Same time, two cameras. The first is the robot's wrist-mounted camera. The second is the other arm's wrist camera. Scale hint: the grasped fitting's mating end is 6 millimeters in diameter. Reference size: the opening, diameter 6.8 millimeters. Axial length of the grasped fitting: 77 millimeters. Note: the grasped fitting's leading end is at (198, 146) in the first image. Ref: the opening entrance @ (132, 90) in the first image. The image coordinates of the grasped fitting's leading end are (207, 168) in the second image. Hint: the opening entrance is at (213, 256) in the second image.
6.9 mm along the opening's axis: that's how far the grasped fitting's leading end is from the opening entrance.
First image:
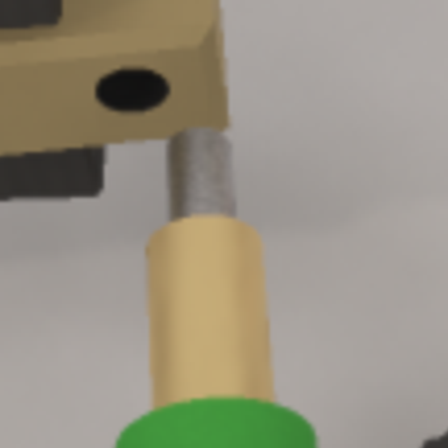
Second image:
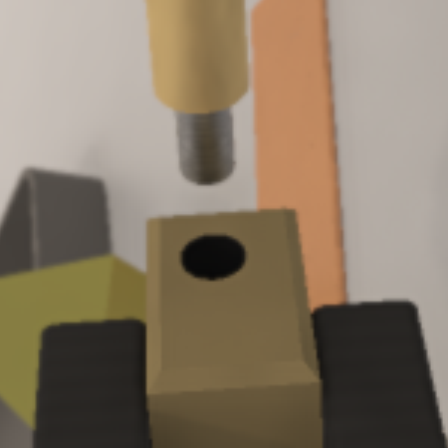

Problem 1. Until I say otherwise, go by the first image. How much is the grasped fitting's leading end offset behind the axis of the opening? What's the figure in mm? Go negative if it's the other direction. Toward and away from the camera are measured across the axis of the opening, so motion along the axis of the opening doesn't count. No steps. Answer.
0
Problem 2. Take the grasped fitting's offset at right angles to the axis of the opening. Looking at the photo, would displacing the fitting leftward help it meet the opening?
Yes
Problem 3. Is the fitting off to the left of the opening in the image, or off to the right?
It's off to the right.
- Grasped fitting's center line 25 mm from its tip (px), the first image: (213, 397)
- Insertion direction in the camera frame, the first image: [-0.05, -0.71, 0.71]
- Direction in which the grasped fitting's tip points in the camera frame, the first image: [-0.05, -0.71, 0.71]
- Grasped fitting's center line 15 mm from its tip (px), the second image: (198, 50)
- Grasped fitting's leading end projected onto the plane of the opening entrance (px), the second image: (211, 219)
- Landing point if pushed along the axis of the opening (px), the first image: (194, 84)
